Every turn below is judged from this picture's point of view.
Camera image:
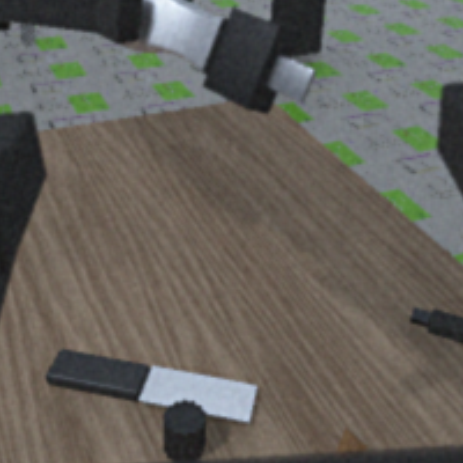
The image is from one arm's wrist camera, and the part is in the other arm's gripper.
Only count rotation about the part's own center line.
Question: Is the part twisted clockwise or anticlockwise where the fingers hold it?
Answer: clockwise

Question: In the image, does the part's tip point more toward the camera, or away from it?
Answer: toward
